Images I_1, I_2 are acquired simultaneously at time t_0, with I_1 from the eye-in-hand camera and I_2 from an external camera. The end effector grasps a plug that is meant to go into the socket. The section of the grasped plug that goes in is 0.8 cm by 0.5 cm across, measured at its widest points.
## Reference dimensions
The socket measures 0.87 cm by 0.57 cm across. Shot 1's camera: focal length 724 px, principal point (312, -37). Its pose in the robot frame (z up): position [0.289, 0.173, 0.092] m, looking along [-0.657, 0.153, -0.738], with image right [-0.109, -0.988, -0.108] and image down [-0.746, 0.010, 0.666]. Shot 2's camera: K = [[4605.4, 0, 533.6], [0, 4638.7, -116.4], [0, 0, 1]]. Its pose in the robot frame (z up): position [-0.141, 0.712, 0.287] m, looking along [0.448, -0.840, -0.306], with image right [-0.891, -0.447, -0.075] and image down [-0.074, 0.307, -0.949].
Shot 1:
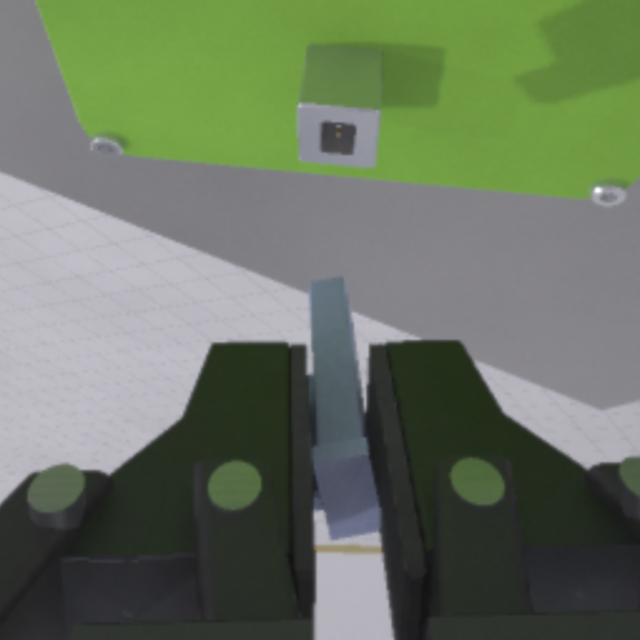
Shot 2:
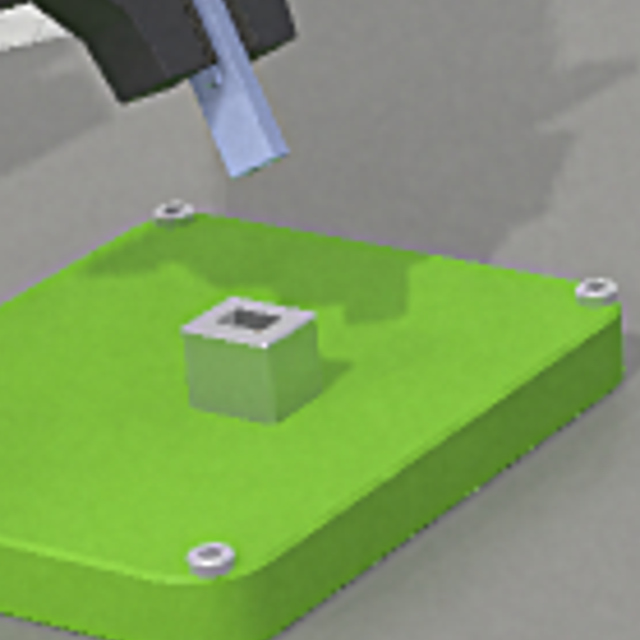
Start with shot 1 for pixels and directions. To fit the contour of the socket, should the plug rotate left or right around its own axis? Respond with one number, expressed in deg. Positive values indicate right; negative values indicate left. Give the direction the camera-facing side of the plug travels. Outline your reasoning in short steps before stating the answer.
Across its leading end, its midline runs from (313, 306) to (348, 299)
Matched to the socket, that would run from (312, 302) to (348, 302)
So it's rolled about 12° left
Final answer: 12

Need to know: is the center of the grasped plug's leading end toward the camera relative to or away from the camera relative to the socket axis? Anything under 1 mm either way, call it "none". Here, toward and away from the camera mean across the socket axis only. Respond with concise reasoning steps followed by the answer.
Shot 1: leading end at (330, 302), socket at (337, 138)
Shot 2: leading end at (261, 167), socket at (248, 319)
Let g be the gap along the axis, d the offset away from shot 1's camera, and s the offset to the right in shot 1
s ≈ 1.2 mm
In shot 1 it looks 22.2 mm out along the axis: 0.83 g + 0.56 d = 22.2
In shot 2 it looks 21.4 mm out along the axis: 0.92 g - 0.25 d + 0.3 s = 21.4
Solving: g = 24.0 mm, d = 4.1 mm
Final answer: Away

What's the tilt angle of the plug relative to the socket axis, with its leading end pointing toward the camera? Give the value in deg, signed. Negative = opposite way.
-30

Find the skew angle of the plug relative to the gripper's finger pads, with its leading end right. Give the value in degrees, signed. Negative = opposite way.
0

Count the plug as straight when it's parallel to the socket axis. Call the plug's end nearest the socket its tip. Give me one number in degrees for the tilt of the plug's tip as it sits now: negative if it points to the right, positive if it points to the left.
+7°

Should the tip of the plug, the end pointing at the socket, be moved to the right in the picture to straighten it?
Yes

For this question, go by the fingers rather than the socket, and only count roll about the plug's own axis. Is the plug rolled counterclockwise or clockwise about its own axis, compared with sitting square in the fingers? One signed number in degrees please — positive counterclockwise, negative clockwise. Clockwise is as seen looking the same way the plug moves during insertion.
12

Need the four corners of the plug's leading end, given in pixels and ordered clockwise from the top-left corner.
(307, 281), (343, 274), (353, 323), (318, 330)

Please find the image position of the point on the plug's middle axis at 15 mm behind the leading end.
(338, 387)

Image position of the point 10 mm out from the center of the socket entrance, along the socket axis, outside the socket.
(332, 195)

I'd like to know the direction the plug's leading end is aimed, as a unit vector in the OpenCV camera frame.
[-0.04, -0.21, 0.98]

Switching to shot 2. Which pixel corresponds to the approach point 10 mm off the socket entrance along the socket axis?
(242, 255)

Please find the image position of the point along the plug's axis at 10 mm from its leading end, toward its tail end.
(233, 103)

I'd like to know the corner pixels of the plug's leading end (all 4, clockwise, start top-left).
(230, 180), (274, 158), (291, 153), (247, 175)

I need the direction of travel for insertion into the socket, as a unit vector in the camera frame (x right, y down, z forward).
[0.08, 0.95, 0.31]

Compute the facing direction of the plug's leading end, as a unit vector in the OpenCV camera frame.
[0.41, 0.91, -0.11]

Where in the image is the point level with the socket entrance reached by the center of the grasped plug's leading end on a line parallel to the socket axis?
(276, 321)

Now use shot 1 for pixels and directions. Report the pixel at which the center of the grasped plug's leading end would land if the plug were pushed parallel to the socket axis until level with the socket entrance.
(343, 154)

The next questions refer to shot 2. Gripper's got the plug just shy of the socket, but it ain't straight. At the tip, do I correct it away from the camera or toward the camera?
Away

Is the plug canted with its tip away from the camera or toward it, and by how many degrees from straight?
Tip toward the camera, 26°

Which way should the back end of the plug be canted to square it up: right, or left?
It should be canted right.

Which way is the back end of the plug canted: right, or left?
It's canted left.

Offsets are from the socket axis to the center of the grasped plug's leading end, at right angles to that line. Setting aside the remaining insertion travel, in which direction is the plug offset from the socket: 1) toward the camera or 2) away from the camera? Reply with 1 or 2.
1

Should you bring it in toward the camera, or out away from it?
Out away from it
